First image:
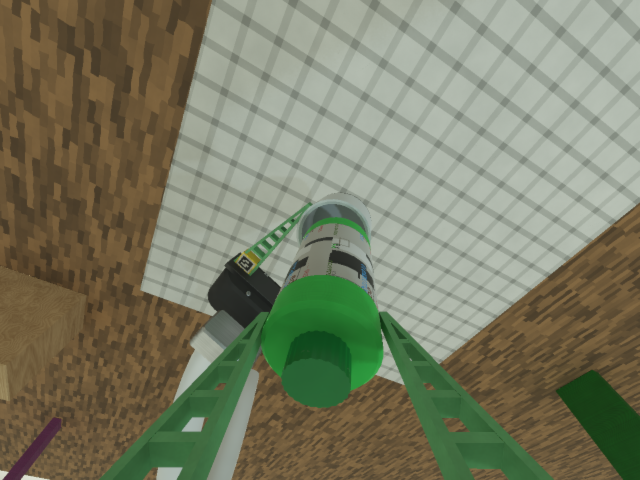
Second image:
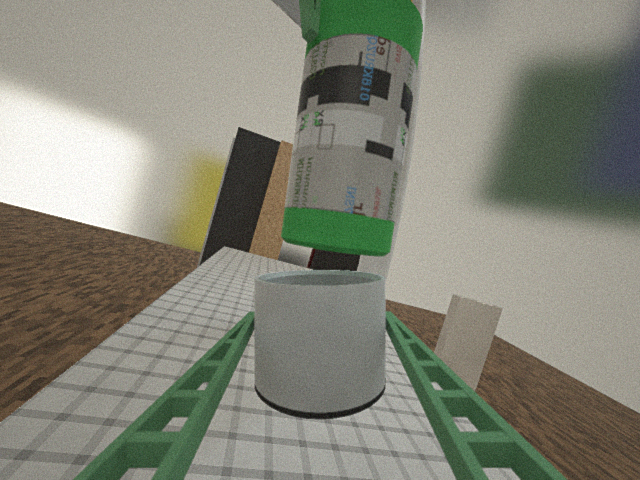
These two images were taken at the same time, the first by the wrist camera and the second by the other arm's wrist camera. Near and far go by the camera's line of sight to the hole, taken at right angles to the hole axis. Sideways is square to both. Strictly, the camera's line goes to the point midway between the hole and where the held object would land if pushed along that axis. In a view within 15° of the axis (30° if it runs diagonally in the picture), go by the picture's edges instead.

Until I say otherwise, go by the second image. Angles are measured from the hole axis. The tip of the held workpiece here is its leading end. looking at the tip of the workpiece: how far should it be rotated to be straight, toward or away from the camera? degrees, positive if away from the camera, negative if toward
-2°
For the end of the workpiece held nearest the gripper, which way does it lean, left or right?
right
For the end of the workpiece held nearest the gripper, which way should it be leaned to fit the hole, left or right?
left
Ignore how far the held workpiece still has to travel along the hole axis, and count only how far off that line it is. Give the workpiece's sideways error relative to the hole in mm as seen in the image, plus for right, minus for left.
+6.2 mm
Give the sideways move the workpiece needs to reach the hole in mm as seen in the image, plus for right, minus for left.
-6.2 mm
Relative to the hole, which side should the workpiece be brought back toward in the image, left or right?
Left
